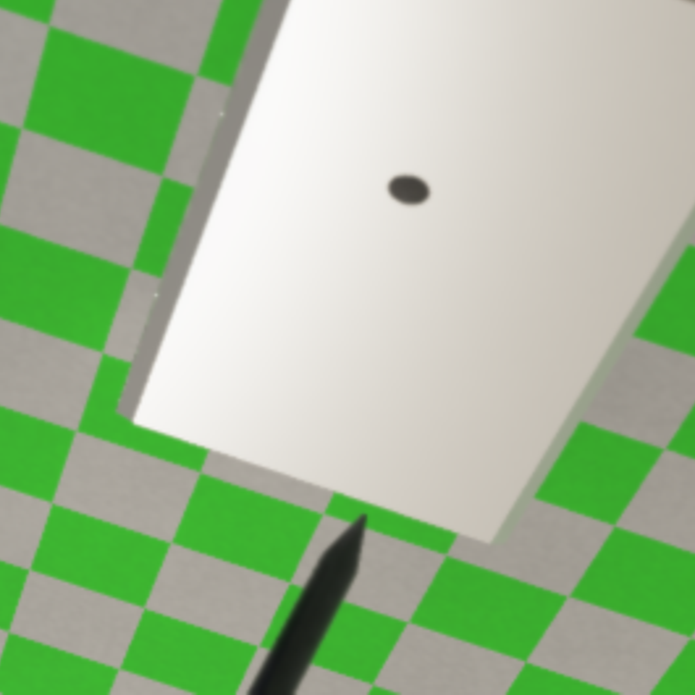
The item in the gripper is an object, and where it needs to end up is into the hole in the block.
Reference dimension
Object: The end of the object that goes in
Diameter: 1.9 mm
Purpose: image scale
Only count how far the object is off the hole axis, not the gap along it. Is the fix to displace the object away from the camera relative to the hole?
No
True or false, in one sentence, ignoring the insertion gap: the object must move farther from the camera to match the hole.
False, it must not move farther from the camera.
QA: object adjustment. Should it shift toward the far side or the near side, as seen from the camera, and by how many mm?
Near side, 1.3 mm
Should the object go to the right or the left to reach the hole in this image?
The left
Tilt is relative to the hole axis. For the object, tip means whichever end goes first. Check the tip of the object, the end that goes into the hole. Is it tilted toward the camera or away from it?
Toward the camera
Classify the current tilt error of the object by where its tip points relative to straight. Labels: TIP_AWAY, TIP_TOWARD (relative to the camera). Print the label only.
TIP_TOWARD
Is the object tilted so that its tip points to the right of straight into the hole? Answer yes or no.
yes
